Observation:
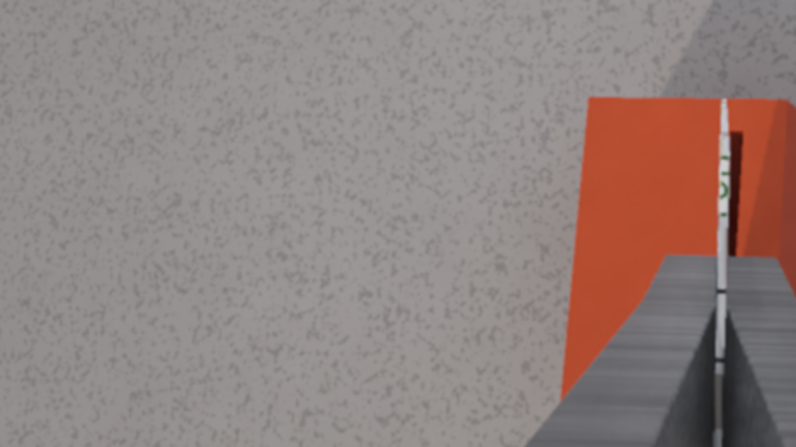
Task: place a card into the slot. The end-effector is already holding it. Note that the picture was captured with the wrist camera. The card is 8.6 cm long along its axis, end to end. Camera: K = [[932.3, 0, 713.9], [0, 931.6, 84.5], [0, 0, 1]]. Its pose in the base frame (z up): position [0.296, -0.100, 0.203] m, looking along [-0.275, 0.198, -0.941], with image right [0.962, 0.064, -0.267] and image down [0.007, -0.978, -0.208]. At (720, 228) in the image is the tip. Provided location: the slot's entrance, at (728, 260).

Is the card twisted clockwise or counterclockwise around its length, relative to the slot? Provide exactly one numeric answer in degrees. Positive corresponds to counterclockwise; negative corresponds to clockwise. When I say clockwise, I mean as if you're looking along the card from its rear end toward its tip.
0

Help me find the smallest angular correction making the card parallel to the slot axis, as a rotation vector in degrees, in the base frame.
[-15, -16, 0]

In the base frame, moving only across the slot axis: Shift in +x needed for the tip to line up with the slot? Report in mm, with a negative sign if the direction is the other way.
0

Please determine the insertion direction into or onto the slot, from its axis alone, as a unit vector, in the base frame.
[0.00, 0.00, -1.00]

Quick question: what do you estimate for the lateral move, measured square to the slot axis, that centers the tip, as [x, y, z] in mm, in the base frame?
[0.0, -6.3, 0.0]

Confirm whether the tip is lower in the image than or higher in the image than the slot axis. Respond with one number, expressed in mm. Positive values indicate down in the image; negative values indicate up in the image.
-6

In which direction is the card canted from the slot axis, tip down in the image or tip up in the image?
up

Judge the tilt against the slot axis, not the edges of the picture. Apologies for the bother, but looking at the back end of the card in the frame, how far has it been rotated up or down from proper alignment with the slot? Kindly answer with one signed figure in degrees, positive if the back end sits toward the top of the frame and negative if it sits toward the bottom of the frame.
-16°

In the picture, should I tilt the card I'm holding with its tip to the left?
No

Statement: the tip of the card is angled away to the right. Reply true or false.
false

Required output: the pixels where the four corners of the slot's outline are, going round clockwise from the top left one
(729, 130), (743, 131), (728, 399), (713, 397)

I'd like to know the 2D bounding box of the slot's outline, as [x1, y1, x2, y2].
[713, 130, 743, 399]

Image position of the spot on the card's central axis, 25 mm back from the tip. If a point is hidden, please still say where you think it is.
(720, 258)

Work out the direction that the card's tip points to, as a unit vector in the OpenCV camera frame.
[0.01, -0.06, 1.00]

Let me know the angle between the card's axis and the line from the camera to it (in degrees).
12 degrees

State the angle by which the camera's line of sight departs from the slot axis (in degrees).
15 degrees

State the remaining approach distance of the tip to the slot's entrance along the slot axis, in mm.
Can't tell exactly when looking along the axis: about 0 to 18 mm. A side view would settle it.

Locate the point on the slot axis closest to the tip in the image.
(718, 259)

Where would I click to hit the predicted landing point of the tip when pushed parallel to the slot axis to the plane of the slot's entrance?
(730, 231)

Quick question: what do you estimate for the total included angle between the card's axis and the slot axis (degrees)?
22 degrees
